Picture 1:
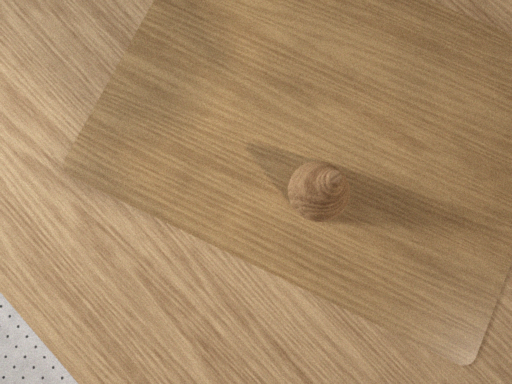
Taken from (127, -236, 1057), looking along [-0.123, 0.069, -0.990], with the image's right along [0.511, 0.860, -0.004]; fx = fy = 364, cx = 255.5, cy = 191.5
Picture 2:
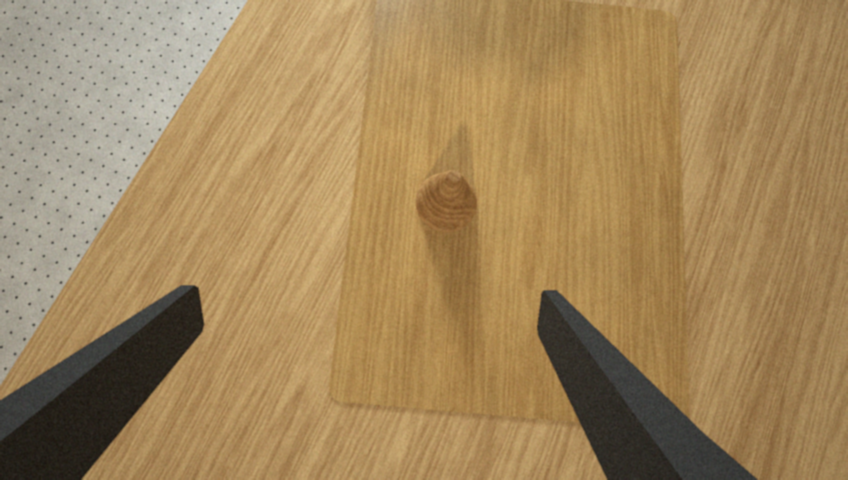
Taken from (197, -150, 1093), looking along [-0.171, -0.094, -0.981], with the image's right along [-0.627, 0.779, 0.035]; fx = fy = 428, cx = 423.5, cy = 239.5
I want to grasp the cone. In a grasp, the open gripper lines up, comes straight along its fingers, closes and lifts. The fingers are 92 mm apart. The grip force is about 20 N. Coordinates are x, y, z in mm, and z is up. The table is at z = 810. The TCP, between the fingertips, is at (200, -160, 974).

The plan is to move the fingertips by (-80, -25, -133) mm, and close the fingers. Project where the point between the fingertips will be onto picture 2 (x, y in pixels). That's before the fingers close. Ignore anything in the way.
(444, 188)

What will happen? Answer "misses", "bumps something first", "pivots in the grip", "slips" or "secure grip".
secure grip

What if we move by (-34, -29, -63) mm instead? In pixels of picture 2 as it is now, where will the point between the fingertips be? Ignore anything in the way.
(383, 210)

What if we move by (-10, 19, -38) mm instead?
(439, 323)

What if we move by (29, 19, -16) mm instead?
(362, 426)

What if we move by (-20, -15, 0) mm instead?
(377, 219)

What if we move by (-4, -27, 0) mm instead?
(306, 237)

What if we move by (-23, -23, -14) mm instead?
(366, 208)

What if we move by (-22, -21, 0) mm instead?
(367, 202)

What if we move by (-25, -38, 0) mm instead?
(328, 160)
